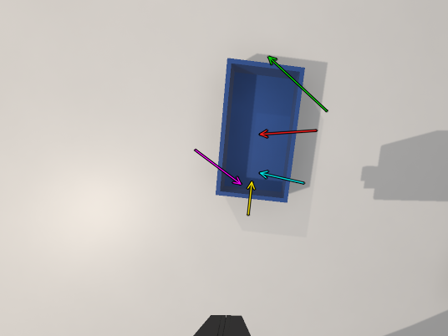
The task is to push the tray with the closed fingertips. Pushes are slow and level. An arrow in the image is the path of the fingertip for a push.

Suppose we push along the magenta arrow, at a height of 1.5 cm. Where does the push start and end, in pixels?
From [195, 150] to [240, 183]

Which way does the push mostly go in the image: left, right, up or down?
right

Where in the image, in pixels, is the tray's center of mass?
[258, 134]

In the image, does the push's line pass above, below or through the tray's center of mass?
Below it

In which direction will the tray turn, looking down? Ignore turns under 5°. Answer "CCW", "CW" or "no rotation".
CCW
